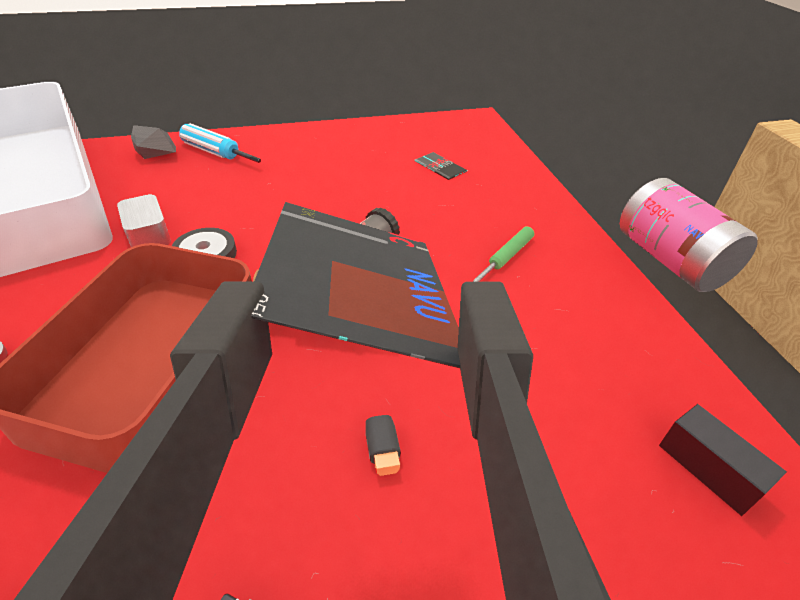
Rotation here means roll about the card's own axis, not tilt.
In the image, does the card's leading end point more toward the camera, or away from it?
Away
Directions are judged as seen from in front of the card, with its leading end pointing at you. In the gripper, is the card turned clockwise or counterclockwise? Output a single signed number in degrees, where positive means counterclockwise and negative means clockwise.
19
